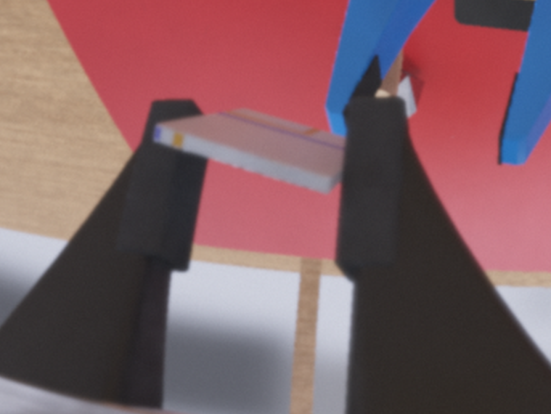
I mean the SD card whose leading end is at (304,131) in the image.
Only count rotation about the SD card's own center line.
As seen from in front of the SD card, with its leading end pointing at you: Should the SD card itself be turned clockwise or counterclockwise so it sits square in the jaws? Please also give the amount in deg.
clockwise, 15 degrees
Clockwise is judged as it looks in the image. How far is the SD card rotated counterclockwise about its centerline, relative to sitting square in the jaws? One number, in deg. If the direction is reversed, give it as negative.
-15
